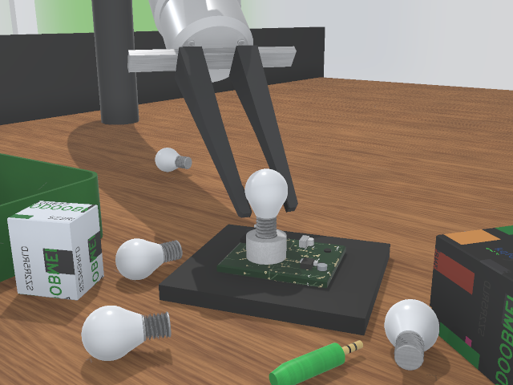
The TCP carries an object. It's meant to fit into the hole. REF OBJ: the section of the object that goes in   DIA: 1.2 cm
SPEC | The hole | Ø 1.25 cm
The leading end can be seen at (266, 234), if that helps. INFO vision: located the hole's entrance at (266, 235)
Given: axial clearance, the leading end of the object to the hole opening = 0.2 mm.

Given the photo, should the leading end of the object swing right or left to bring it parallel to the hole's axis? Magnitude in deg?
0°
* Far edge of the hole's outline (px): (266, 231)
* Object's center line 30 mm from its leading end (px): (266, 184)
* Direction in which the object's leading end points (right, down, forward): [0.00, 0.96, 0.29]
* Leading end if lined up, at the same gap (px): (266, 234)
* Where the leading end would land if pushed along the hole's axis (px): (266, 235)
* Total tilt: 0°
